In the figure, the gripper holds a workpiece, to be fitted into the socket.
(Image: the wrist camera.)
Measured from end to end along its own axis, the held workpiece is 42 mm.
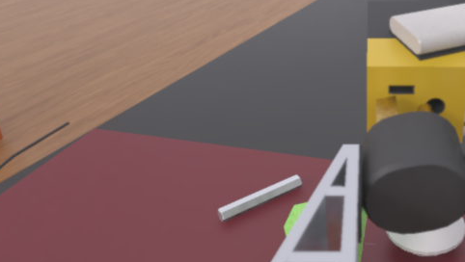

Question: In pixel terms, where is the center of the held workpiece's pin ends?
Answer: (406, 112)

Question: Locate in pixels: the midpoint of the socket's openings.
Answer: (416, 106)

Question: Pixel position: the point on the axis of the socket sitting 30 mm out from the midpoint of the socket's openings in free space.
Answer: (425, 168)

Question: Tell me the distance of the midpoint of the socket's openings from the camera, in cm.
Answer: 16.9 cm

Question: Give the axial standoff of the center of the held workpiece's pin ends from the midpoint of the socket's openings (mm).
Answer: 2 mm

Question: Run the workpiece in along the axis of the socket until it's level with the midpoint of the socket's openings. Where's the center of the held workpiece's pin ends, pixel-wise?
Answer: (405, 109)

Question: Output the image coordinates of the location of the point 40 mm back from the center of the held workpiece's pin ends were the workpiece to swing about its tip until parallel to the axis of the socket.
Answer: (415, 202)

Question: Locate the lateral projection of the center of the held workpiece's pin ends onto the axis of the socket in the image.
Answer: (417, 109)

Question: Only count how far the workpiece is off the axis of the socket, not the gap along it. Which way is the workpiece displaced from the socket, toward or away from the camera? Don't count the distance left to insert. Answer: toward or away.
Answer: away

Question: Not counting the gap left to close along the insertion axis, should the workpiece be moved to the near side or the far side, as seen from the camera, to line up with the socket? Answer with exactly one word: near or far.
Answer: near

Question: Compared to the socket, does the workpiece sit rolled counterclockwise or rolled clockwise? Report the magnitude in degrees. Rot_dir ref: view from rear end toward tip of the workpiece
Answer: counterclockwise, 13°

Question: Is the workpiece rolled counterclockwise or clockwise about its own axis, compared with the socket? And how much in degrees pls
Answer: counterclockwise, 13°

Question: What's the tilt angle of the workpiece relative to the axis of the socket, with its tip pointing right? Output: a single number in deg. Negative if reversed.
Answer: -1

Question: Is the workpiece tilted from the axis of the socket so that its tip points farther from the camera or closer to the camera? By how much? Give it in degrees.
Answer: farther, 3°
